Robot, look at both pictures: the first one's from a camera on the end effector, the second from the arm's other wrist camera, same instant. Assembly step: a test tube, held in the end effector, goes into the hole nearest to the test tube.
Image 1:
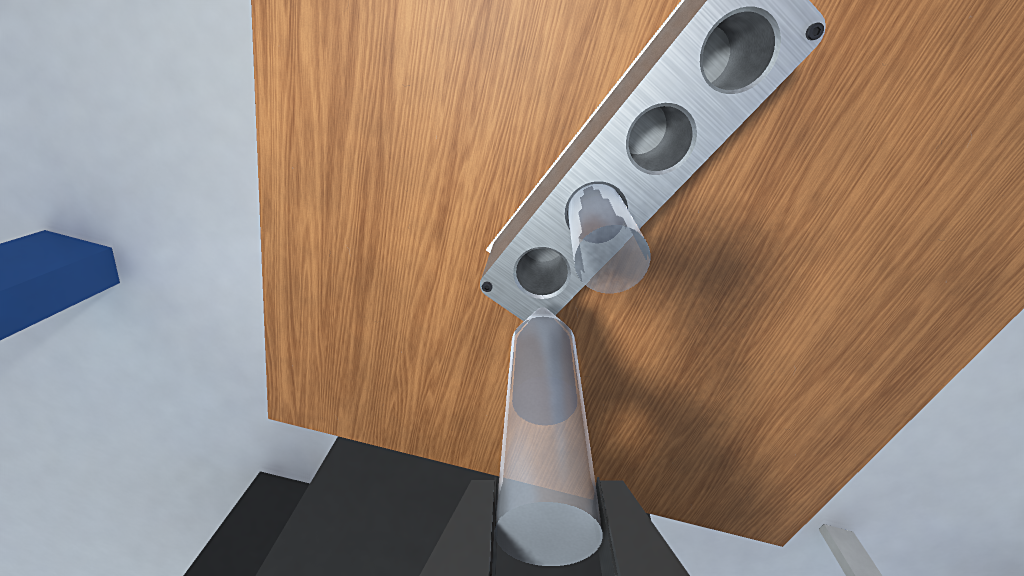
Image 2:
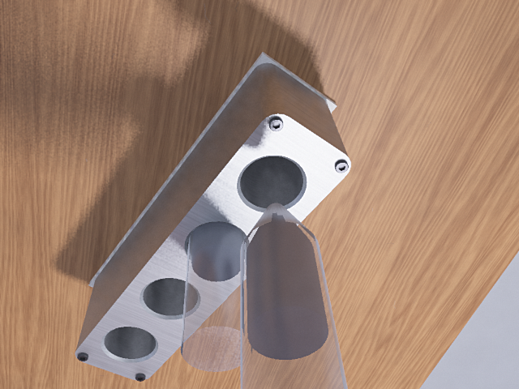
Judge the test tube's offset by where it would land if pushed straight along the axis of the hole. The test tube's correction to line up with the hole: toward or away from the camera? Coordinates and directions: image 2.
Away

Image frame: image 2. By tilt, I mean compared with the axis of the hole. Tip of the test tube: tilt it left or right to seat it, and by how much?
Left by 2°

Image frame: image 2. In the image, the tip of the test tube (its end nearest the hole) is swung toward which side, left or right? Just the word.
right
